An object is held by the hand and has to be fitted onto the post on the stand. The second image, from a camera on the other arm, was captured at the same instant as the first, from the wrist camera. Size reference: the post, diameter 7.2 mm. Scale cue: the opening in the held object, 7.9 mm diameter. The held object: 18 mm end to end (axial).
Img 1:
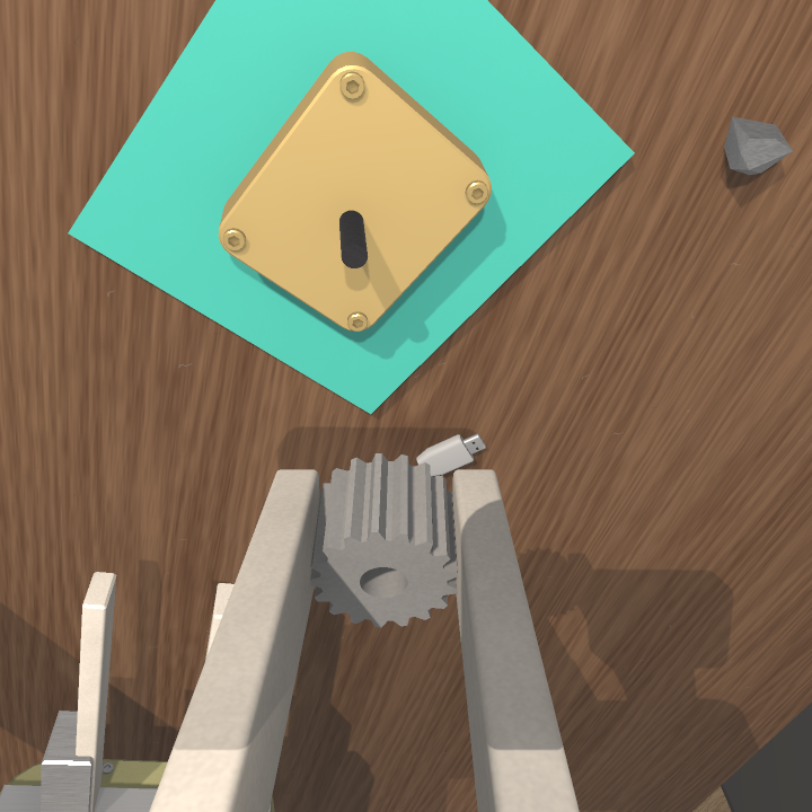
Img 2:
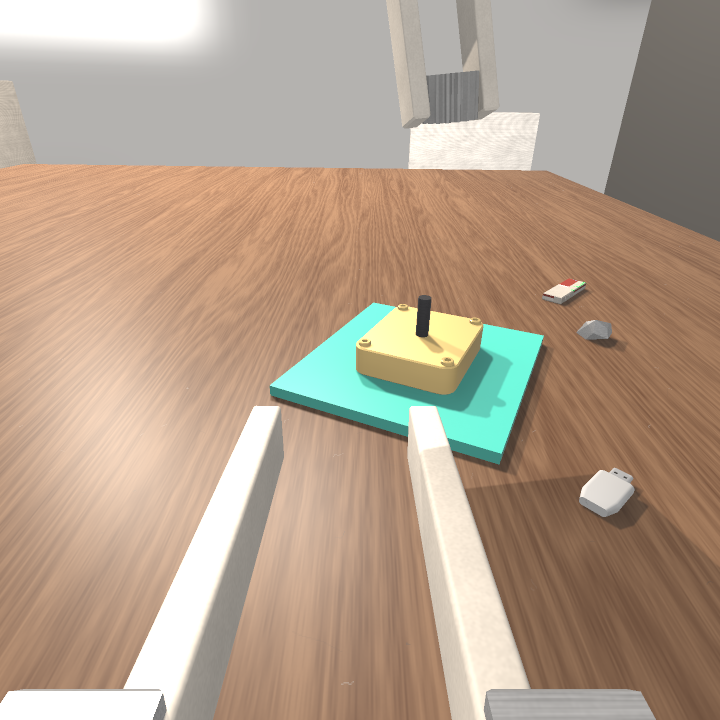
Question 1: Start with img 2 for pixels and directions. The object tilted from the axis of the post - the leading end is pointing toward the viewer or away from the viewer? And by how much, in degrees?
away, 2°
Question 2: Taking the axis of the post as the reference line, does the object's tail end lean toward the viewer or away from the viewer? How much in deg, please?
toward, 2°
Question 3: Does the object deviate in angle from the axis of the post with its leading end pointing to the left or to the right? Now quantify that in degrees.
right, 5°
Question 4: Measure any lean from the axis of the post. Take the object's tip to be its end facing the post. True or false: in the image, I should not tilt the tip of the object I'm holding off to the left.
False
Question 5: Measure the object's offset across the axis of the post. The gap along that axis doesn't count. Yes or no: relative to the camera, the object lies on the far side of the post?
No
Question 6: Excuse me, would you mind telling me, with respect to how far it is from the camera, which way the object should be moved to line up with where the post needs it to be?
Farther from the camera
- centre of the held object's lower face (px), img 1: (386, 502)
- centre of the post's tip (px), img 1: (354, 256)
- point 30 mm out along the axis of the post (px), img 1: (360, 314)
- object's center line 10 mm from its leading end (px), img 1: (384, 544)
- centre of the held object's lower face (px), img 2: (449, 120)
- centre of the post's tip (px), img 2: (425, 297)
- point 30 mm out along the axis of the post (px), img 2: (429, 242)
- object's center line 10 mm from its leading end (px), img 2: (449, 95)
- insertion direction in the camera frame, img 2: [-0.01, 0.88, 0.48]
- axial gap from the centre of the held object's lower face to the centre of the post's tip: 85.6 mm
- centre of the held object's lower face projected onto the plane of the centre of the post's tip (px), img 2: (432, 301)
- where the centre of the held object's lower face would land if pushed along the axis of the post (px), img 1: (362, 277)
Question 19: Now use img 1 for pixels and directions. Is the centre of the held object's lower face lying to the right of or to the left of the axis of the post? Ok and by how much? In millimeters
right, 1.6 mm
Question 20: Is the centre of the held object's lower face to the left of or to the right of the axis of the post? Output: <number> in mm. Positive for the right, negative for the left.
1.6
